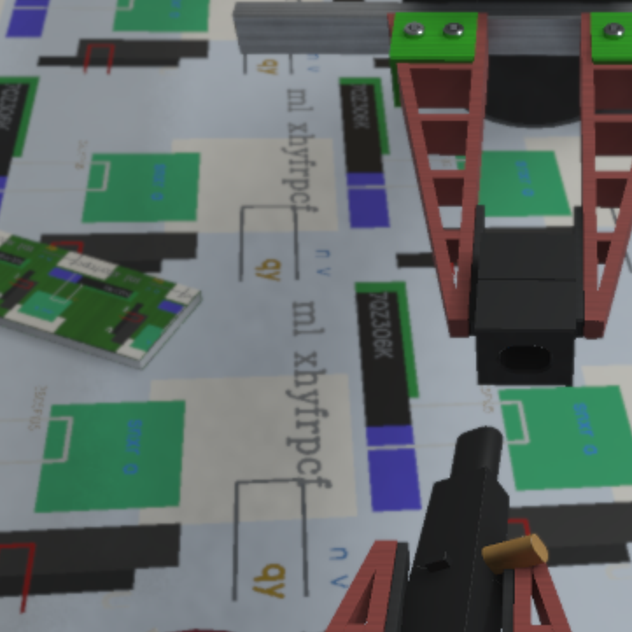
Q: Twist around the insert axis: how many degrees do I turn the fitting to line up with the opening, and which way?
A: 28.2°, clockwise
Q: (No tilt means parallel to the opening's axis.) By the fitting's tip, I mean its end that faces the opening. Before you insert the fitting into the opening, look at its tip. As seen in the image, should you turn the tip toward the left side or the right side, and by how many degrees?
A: The left side, 4.3 degrees
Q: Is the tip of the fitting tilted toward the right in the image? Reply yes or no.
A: yes
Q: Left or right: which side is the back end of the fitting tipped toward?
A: Left
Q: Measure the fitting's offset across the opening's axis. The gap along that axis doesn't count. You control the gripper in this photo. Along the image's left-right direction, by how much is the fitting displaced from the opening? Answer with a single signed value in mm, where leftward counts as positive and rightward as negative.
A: +6.7 mm
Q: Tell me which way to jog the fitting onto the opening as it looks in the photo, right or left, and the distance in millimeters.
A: Right, 6.7 millimeters
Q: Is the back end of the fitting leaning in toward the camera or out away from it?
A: toward
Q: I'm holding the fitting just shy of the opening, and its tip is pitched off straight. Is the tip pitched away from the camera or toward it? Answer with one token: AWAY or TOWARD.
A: AWAY
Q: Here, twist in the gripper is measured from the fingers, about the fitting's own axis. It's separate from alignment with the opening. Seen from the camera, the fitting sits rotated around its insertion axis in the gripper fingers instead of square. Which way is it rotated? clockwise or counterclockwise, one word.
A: counterclockwise
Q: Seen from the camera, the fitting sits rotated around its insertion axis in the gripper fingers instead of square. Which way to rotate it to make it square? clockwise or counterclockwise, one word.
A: clockwise
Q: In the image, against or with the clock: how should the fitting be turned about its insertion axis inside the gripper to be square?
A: with the clock
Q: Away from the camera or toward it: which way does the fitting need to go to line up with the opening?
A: toward
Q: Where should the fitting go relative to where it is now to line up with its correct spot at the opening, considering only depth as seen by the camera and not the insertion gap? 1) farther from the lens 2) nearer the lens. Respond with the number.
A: 2
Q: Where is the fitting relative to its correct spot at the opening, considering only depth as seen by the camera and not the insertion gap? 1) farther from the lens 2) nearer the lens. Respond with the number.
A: 1
